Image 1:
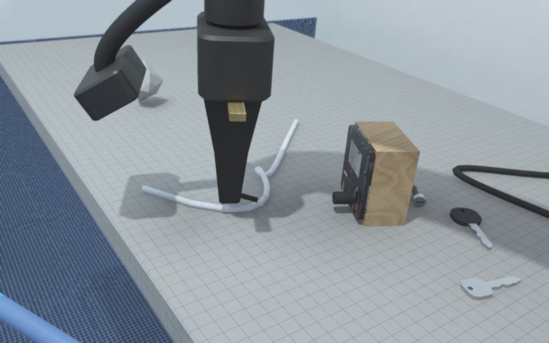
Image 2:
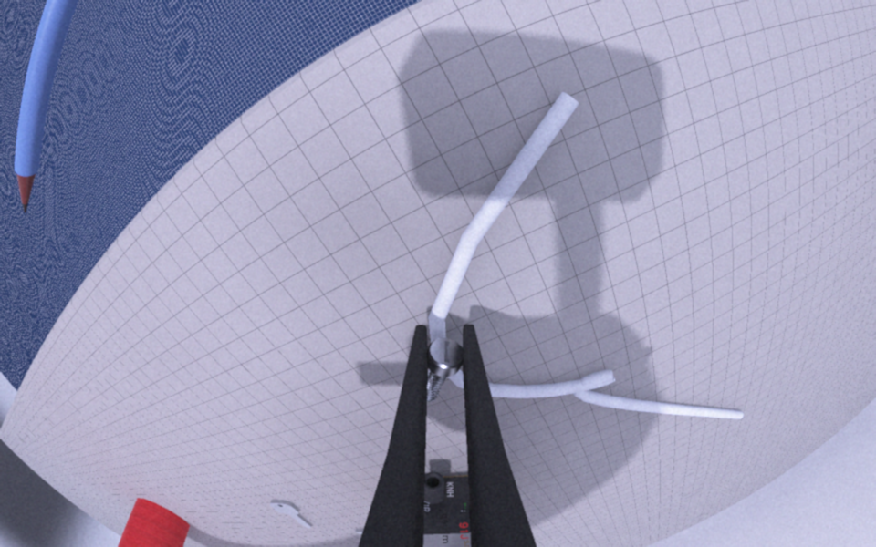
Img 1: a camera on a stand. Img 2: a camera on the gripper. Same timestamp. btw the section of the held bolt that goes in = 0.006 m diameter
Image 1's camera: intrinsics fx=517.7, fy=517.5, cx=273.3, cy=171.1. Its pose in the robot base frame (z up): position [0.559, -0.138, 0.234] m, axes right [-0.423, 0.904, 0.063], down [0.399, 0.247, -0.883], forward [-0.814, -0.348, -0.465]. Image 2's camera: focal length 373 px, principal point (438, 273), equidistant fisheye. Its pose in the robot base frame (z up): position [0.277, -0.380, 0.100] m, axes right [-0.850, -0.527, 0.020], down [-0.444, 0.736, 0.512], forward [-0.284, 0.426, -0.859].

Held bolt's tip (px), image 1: (258, 200)
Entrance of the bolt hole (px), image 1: (333, 198)
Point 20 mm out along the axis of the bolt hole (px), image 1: (310, 198)
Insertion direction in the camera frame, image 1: [0.99, -0.01, 0.15]
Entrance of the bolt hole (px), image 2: (433, 480)
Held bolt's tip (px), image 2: (428, 394)
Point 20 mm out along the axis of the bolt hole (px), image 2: (431, 460)
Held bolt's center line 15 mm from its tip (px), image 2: (438, 373)
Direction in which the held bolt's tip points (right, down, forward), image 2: [-0.22, 0.72, 0.66]
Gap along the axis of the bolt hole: 64 mm
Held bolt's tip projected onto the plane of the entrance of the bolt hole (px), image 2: (434, 478)
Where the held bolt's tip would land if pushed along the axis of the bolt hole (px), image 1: (333, 198)
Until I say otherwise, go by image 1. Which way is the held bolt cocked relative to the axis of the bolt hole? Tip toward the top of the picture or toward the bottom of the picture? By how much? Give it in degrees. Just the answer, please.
17° down
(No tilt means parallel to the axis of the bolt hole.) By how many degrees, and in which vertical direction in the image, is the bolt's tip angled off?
17° down
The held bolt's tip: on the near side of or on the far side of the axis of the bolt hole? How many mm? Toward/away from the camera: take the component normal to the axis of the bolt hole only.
1 mm to the far side
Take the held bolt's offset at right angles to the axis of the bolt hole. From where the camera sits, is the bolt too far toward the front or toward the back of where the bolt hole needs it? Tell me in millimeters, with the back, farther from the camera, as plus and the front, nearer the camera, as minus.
+1 mm
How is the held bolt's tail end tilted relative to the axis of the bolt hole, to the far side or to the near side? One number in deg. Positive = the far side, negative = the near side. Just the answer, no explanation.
6
